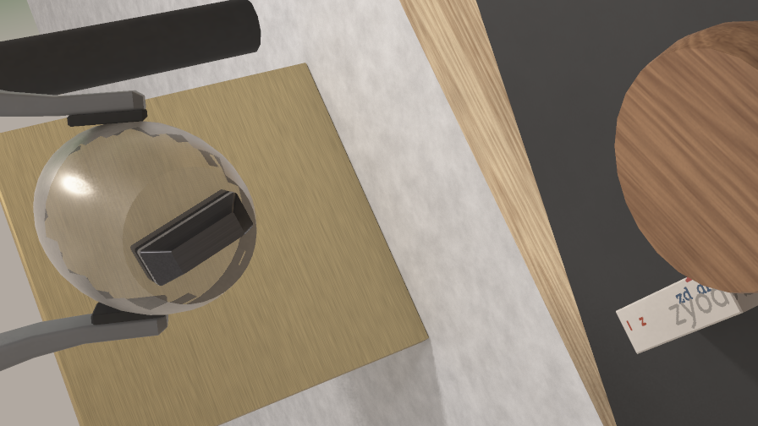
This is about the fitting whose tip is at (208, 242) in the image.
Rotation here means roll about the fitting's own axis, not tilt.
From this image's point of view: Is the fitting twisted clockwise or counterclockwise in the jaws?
Counterclockwise
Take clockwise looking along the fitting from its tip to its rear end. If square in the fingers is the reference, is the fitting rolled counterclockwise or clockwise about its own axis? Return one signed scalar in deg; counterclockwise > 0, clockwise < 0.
24
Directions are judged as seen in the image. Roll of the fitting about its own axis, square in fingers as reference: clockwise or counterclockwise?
Counterclockwise
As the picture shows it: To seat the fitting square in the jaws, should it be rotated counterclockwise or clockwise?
Clockwise
